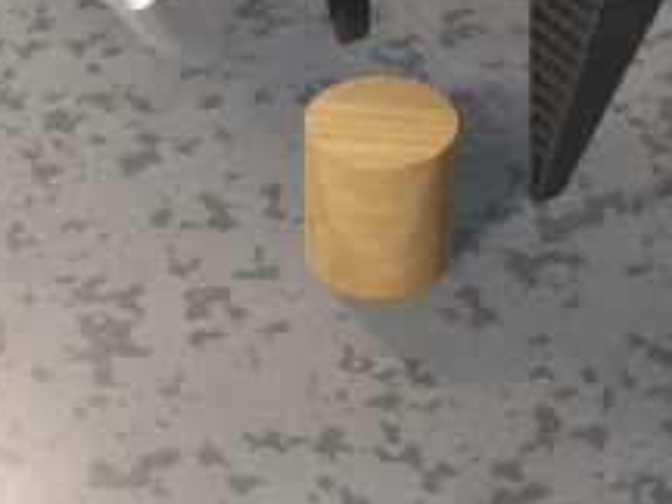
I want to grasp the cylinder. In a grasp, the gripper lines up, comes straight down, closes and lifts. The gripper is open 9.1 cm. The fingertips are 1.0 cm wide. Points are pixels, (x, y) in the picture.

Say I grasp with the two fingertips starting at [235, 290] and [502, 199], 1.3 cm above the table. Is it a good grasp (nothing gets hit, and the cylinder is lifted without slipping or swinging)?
Yes.
